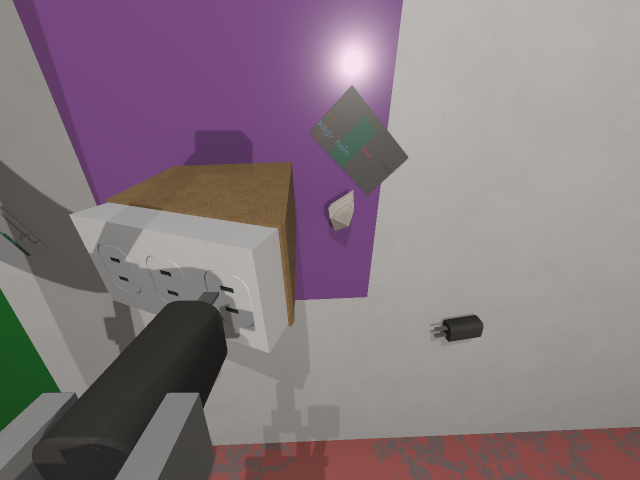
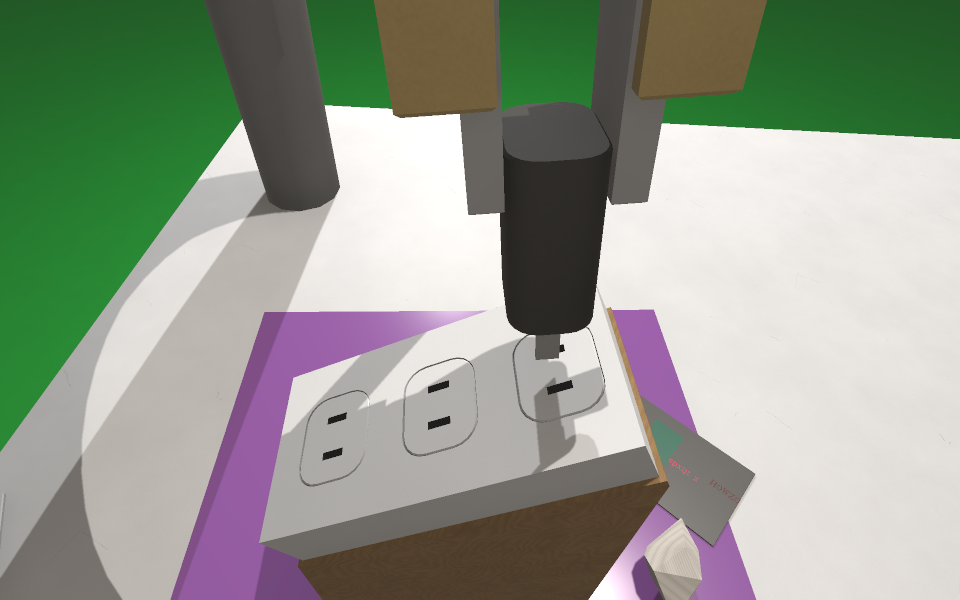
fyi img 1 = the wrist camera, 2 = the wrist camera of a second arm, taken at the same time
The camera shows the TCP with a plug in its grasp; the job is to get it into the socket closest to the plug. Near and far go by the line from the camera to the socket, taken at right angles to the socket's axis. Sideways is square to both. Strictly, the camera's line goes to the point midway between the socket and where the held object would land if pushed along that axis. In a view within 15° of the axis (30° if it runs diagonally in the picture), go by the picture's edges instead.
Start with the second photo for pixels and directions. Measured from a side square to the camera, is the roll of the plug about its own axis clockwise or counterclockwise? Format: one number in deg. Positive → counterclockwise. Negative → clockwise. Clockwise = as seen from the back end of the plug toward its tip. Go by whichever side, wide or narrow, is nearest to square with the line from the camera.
9
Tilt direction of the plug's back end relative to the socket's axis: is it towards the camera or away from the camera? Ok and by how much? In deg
0°
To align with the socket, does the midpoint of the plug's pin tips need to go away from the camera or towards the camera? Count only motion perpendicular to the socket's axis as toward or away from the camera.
towards
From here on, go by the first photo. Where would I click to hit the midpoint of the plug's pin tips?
(214, 305)
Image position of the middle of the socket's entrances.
(229, 300)
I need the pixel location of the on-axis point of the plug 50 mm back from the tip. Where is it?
(136, 425)
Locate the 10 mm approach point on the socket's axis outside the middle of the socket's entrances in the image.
(214, 314)
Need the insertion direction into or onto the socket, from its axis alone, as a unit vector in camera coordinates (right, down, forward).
[0.36, -0.44, 0.82]
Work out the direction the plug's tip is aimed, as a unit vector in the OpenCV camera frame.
[0.00, -0.37, 0.93]
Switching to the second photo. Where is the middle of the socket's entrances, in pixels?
(555, 368)
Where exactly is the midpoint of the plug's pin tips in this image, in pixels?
(543, 341)
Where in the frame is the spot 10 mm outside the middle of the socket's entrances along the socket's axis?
(545, 350)
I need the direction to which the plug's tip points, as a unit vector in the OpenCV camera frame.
[0.06, 0.75, 0.66]
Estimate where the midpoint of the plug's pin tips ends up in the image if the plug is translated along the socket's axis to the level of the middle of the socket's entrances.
(553, 357)
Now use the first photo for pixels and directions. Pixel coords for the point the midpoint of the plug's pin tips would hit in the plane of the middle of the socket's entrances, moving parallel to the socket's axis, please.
(227, 293)
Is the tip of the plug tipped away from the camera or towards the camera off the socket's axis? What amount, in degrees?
away, 19°
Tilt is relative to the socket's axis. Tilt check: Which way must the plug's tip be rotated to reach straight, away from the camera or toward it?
The tip must be rotated 19° toward the camera.
